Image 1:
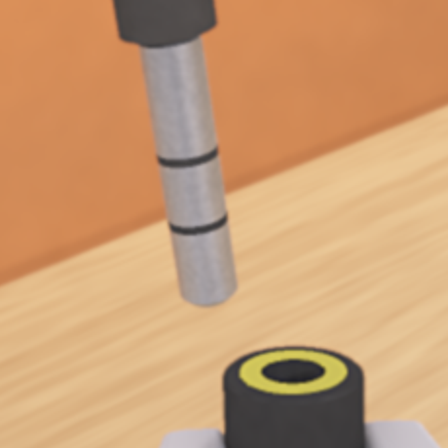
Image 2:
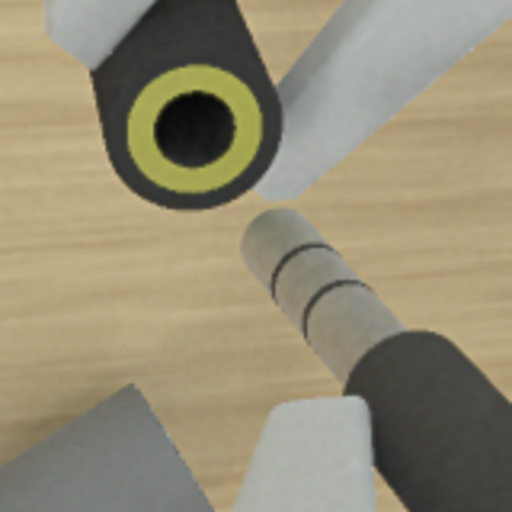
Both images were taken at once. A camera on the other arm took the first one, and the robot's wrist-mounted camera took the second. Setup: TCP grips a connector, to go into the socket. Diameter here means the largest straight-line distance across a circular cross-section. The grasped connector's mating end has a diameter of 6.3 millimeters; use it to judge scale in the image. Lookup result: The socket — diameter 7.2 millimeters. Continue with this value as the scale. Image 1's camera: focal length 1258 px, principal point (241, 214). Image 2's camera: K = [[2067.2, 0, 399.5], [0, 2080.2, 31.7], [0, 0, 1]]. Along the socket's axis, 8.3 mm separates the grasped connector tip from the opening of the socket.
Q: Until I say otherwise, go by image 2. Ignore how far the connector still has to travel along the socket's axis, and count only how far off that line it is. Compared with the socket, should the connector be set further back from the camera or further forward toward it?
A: Further forward

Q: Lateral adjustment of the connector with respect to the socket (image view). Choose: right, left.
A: Left

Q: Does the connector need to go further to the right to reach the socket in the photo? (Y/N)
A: N
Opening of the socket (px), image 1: (293, 371)
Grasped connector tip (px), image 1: (210, 297)
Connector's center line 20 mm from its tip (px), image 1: (182, 124)
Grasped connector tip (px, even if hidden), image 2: (273, 239)
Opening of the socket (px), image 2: (194, 129)
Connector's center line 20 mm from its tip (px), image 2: (357, 336)
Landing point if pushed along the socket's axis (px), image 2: (258, 200)
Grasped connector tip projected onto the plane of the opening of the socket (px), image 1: (212, 369)

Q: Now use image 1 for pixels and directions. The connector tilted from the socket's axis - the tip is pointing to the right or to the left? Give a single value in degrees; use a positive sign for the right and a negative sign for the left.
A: 6

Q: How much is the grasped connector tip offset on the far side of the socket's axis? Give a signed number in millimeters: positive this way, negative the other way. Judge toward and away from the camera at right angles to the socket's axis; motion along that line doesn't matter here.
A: 1.2
